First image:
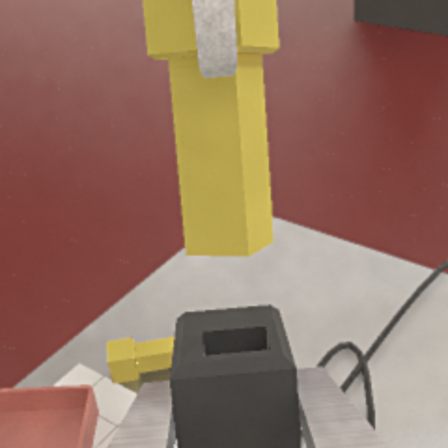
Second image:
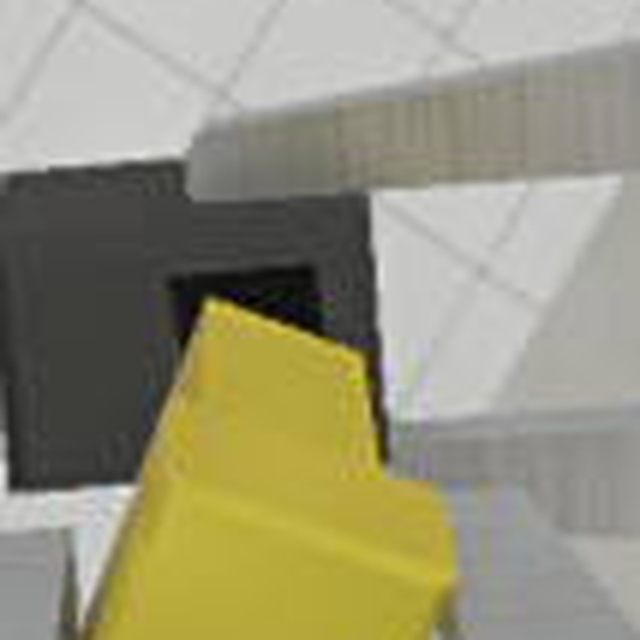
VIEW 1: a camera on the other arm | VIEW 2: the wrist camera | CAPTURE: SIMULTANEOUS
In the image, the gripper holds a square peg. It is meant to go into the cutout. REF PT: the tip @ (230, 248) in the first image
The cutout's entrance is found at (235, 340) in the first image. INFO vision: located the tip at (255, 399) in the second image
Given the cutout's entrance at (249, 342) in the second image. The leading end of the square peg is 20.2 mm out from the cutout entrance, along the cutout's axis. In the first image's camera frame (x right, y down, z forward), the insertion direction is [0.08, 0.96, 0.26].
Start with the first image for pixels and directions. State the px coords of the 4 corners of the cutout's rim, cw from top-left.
(202, 331), (265, 326), (270, 349), (202, 355)

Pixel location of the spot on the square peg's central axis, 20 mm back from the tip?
(223, 151)

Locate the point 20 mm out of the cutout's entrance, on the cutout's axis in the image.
(227, 250)

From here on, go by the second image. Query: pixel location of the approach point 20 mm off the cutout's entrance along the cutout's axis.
(257, 406)

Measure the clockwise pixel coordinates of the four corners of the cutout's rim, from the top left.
(167, 276), (319, 262), (331, 407), (180, 420)

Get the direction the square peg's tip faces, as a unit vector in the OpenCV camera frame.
[0.01, -0.18, 0.98]

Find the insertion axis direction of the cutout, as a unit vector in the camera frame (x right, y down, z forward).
[-0.03, -0.18, 0.98]

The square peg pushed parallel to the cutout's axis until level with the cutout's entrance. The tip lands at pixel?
(248, 335)

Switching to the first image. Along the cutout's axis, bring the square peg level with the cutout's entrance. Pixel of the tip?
(238, 339)

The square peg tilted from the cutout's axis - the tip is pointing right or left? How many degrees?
0°

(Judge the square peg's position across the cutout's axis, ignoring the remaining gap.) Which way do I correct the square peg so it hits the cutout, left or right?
left

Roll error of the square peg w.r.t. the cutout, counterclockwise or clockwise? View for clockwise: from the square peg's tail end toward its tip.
Clockwise

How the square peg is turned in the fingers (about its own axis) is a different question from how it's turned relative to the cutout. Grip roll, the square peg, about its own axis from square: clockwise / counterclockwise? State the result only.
Clockwise

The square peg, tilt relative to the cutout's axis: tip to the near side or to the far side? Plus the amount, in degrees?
Near side, 2°

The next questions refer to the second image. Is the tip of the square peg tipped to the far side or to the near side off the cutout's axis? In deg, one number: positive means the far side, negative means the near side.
0
